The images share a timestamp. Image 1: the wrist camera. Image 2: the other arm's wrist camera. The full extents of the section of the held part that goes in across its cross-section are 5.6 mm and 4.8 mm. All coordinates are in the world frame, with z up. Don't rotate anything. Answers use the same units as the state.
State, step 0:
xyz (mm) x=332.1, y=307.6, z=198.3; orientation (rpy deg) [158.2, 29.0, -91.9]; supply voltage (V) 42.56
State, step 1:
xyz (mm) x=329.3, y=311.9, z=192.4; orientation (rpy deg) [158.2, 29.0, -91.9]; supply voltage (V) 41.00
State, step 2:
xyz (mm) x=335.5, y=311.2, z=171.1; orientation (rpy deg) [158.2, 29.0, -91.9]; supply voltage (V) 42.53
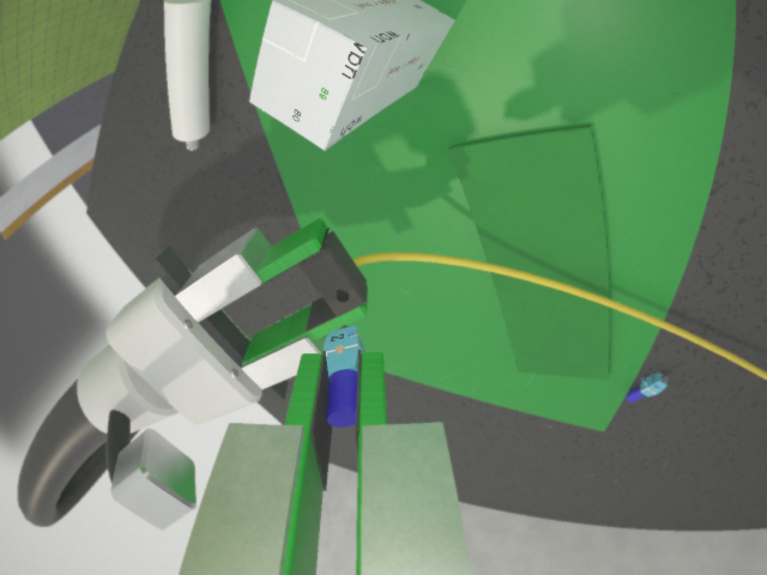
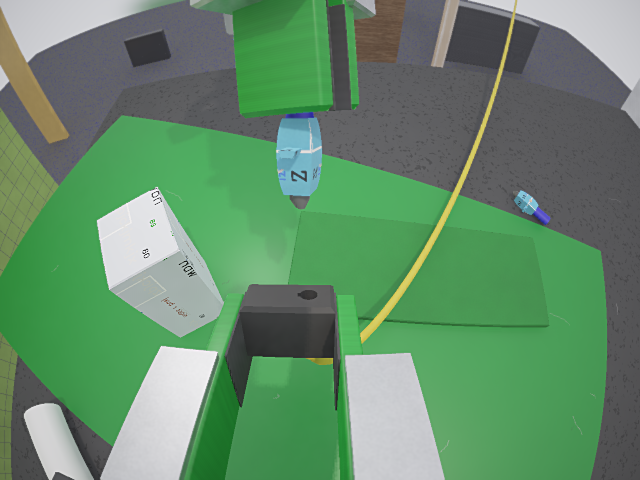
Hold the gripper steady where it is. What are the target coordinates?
x=335.5, y=311.2, z=171.1
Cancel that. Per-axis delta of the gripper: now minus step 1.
x=6.2, y=-0.7, z=-21.3
